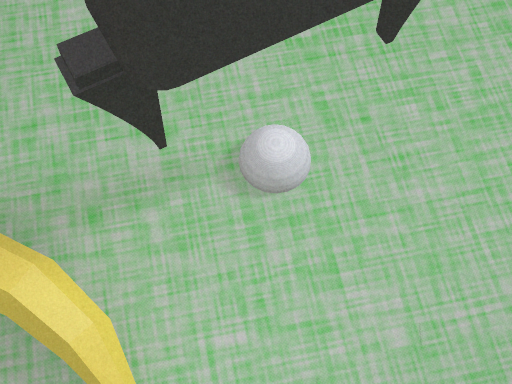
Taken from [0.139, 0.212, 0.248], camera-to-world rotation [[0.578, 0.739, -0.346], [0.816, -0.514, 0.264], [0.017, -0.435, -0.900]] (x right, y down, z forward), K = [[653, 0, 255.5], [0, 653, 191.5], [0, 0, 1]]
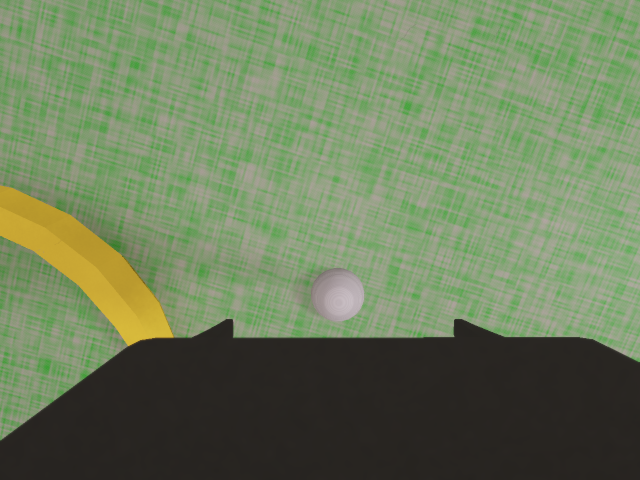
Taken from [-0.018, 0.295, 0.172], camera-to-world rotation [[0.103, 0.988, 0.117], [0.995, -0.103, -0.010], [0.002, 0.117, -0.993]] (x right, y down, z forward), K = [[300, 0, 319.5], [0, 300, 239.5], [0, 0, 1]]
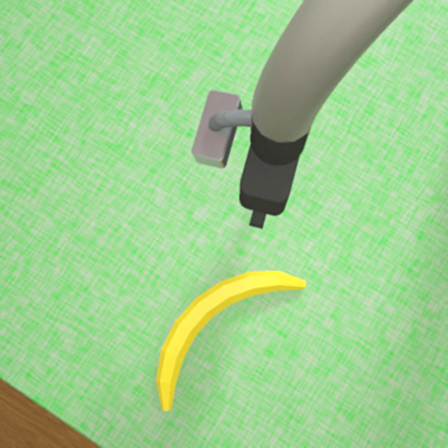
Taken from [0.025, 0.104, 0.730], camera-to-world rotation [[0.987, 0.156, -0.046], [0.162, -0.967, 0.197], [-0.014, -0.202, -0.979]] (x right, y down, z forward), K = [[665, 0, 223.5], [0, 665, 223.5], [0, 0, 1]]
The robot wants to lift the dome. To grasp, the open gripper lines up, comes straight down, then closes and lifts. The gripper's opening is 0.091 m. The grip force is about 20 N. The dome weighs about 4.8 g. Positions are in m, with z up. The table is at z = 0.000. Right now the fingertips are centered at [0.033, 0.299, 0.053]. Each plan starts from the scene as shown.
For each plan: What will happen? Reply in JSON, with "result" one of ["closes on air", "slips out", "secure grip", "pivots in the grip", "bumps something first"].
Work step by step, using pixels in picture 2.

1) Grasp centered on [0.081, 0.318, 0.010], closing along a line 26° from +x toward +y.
Open fingertips: [336, 308] and [418, 435]
Their height above the table: 0.010 m
Way in: a finger hits the dome at [339, 305].
Answer: {"result": "bumps something first"}

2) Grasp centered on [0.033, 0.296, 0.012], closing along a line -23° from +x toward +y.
Open fingertips: [308, 371] and [357, 216]
Their height above the table: 0.012 m
Way in: clear.
The fingers overlap it by 0.003 m from their tips.
They meet a corner or a slope.
That's too steep for friction to hold.
Answer: {"result": "slips out"}
